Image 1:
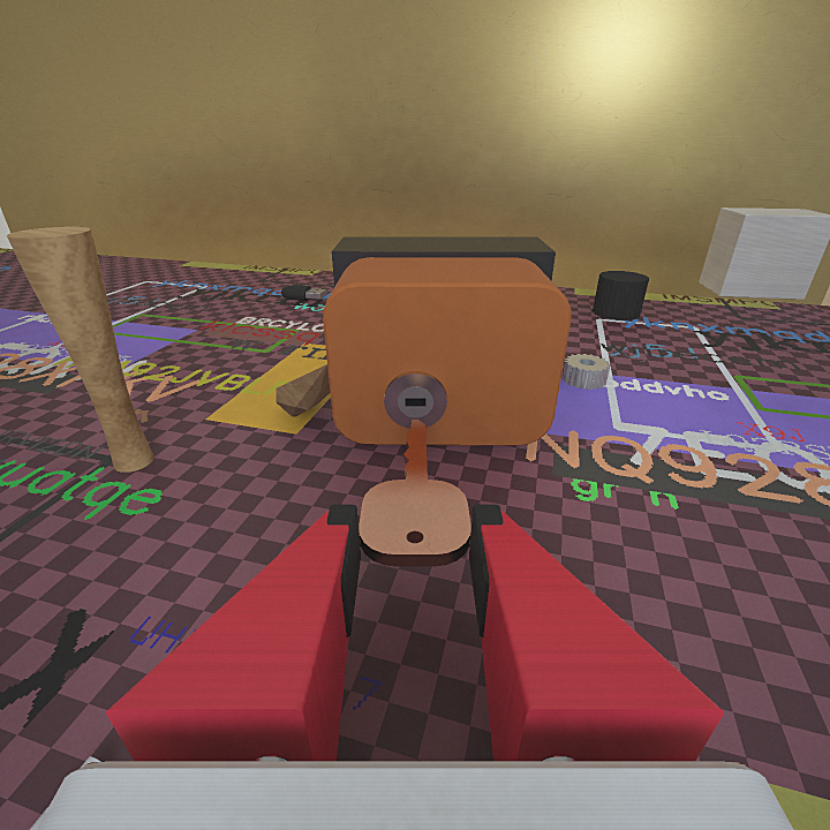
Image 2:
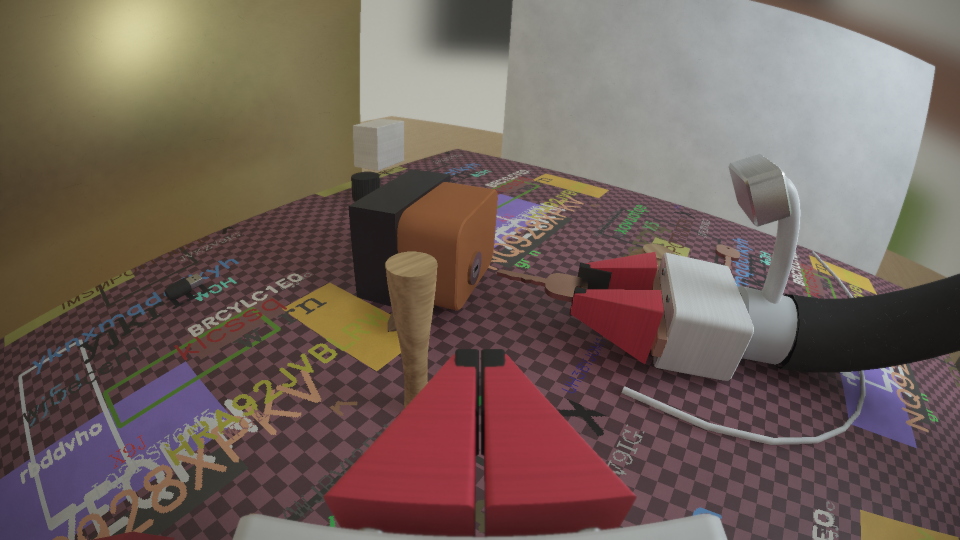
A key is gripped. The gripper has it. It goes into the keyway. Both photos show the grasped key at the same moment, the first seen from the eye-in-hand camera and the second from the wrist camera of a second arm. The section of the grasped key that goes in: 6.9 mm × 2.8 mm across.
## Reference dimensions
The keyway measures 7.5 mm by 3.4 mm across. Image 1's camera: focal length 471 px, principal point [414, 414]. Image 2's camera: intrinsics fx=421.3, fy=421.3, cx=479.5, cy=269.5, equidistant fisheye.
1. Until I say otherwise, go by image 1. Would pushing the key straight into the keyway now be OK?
Yes. It's lined up and straight, so slide it straight in.

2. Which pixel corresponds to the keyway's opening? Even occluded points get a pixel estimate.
[415, 402]

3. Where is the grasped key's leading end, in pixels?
[414, 423]

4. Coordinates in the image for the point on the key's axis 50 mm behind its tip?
[414, 530]

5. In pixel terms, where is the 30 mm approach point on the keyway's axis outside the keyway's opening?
[414, 449]

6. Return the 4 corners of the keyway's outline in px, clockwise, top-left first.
[405, 398], [426, 398], [425, 406], [405, 406]

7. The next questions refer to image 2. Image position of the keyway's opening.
[476, 268]

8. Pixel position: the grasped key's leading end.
[497, 272]

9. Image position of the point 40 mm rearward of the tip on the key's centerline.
[557, 285]

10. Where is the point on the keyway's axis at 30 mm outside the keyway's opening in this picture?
[520, 277]

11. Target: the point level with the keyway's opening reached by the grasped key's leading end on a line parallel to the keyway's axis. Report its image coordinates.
[476, 268]

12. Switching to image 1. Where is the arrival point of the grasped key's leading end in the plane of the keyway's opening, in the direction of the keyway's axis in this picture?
[415, 402]
